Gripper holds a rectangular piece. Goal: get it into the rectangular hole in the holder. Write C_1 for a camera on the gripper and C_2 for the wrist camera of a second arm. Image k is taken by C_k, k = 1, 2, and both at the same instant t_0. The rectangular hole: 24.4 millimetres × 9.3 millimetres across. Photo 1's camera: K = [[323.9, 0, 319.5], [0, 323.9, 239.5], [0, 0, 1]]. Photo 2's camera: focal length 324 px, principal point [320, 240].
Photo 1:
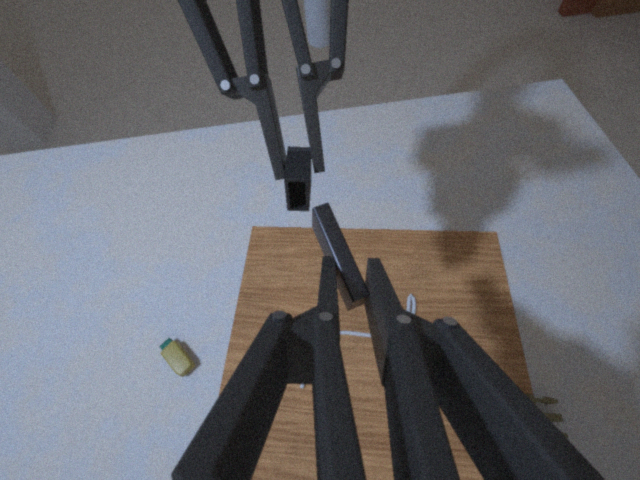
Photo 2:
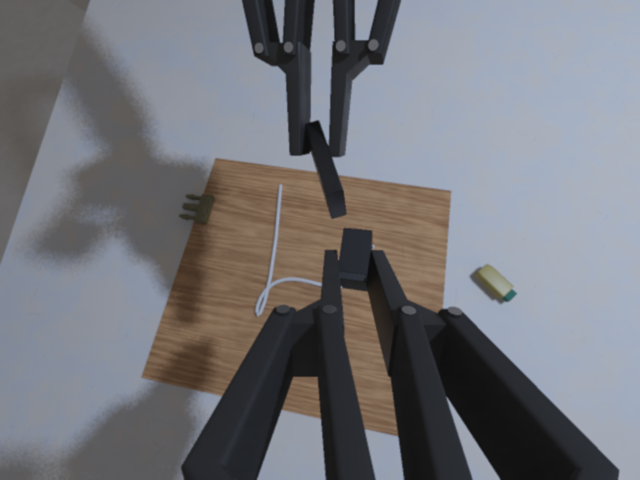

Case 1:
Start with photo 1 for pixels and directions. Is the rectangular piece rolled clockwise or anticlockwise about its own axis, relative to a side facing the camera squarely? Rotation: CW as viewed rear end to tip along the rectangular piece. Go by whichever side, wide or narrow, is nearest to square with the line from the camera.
clockwise
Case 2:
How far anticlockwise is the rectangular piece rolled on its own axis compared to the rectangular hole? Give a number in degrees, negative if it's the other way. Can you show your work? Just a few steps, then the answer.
Across its tip, its midline runs from [311, 218] to [327, 212]
Matched to the rectangular hole, that would run from [311, 218] to [327, 213]
So it's rolled about 1° anticlockwise
Final answer: 1
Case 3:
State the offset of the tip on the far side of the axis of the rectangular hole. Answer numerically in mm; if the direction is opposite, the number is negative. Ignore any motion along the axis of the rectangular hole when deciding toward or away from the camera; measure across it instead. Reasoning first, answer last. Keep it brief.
Photo 1: tip at [319, 215], rectangular hole at [297, 196]
Photo 2: tip at [337, 205], rectangular hole at [359, 238]
Let g be the gap along the axis, d the offset away from photo 1's camera, and s the offset to the right in photo 1
s ≈ 12.8 mm
In photo 1 it looks 8.6 mm out along the axis: 0.78 g + 0.62 d - 0.03 s = 8.6
In photo 2 it looks 15.1 mm out along the axis: 0.95 g - 0.29 d - 0.04 s = 15.1
Solving: g = 15.1 mm, d = -4.5 mm
Final answer: -4.5
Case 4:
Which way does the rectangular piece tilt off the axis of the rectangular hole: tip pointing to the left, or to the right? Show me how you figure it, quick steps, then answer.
Tip at [319, 215]
30 mm back along its center line: [342, 267]
If it were straight, that would be at [317, 267]
The difference has a component of 25.9 px to the right
At about 2.08 px/mm, that's 25.9 / 2.08 = 12.5 mm
Its rear end leans asin(12.5 / 30) = 25° that way, so its tip points to the left
Final answer: left
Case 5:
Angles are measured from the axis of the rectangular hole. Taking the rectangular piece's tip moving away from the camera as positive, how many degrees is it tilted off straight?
-8°
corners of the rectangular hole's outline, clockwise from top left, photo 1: [287, 181], [305, 182], [306, 209], [290, 209]
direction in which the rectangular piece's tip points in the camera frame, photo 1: [-0.37, -0.87, 0.34]
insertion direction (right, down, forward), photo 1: [0.04, -0.85, 0.52]
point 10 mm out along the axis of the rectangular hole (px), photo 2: [361, 219]
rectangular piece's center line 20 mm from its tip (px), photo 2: [327, 175]
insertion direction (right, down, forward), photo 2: [-0.16, 0.95, -0.27]
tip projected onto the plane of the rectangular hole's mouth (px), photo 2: [332, 233]
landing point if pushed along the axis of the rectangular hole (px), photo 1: [321, 193]
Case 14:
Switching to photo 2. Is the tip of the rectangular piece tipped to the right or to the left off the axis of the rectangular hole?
right
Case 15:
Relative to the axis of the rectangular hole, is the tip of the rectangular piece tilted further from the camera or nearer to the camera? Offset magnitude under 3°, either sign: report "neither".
nearer
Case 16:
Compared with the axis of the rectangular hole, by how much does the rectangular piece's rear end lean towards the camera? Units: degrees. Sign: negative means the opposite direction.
-13
